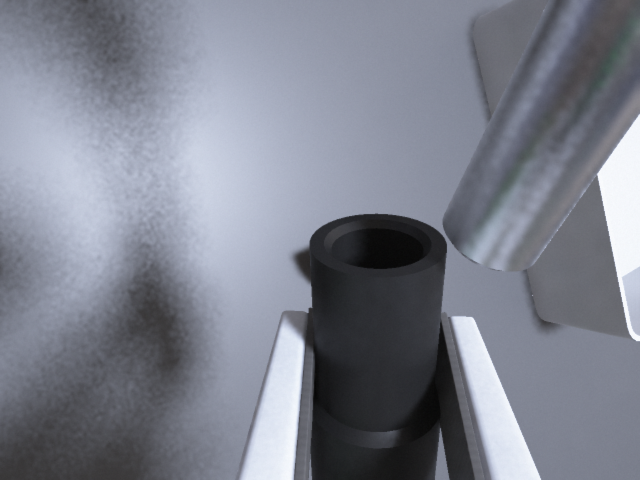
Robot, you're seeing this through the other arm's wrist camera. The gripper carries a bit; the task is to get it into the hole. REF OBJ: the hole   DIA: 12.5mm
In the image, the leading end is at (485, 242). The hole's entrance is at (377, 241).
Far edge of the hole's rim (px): (382, 222)
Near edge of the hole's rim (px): (371, 264)
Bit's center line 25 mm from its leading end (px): (601, 46)
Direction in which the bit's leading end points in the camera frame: [-0.20, 0.72, 0.66]
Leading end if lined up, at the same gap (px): (377, 227)
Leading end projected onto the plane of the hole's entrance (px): (483, 257)
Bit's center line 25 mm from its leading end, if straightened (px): (514, 24)
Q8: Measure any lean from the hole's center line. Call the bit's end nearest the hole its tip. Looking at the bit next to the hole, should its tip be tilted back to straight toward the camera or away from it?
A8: Its tip should be tilted back toward the camera.
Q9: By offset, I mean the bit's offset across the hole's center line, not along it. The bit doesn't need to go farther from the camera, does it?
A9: Yes, it does.
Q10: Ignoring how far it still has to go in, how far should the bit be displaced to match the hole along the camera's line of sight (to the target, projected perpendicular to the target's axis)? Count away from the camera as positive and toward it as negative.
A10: +2.1 mm
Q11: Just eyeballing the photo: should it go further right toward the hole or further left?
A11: It should go further left.
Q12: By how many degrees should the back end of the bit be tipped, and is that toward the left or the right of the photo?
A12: 17°, toward the left.
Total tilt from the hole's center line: 21°
